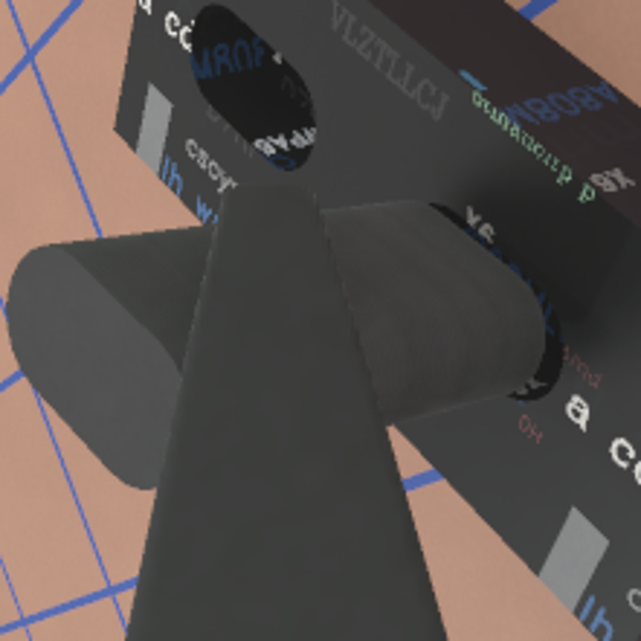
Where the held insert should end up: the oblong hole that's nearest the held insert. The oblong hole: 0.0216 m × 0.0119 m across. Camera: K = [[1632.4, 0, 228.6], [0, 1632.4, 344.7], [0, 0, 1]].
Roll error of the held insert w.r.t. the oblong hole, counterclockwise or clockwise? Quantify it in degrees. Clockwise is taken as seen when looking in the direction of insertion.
counterclockwise, 2°
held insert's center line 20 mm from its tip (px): (289, 327)
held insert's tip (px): (450, 296)
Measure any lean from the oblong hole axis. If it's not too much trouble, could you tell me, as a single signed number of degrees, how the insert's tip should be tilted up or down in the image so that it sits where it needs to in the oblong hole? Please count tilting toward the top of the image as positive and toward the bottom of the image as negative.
+5°
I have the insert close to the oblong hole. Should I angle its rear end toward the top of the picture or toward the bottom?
Bottom
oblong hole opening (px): (476, 301)
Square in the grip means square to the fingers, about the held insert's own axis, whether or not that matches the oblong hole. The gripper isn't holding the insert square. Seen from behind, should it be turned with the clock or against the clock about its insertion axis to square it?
It should be turned against the clock.
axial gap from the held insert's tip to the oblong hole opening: 4.2 mm
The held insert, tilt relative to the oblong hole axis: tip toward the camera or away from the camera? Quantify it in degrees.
away, 11°
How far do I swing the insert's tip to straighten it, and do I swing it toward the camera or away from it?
11°, toward the camera
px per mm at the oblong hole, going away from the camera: 7.5
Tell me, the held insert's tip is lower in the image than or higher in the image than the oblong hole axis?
higher
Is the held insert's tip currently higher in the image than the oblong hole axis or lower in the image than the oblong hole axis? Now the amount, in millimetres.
higher, 1.1 mm
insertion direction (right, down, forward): [0.80, -0.26, 0.54]
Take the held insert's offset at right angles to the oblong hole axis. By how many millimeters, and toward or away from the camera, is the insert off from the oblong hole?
1.9 mm toward the camera.
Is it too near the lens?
Yes
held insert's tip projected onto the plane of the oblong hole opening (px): (486, 284)
